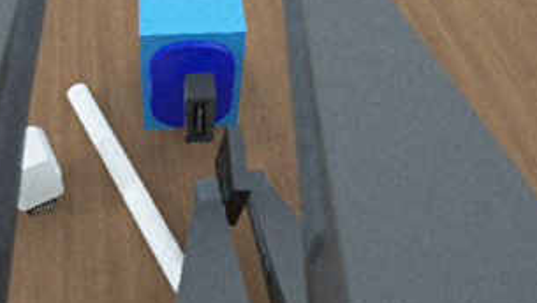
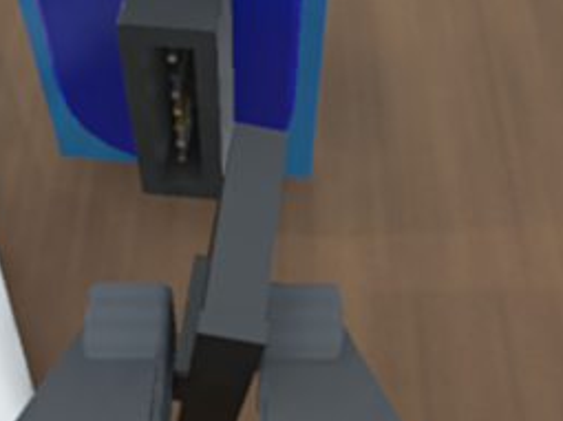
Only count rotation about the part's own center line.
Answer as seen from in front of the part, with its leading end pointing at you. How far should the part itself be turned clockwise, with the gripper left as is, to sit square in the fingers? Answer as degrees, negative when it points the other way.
+9

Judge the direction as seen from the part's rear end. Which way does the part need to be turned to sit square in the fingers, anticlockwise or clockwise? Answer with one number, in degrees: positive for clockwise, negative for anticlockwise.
-9

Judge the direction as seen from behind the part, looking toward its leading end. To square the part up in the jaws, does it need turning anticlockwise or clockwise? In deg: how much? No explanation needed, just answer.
9° anticlockwise

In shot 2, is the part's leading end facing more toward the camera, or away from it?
away
